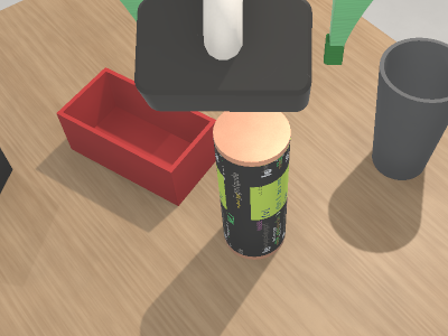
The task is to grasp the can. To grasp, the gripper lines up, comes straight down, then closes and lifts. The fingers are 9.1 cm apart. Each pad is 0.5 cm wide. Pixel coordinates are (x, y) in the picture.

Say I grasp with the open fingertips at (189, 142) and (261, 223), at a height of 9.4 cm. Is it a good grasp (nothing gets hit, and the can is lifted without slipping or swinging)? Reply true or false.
false
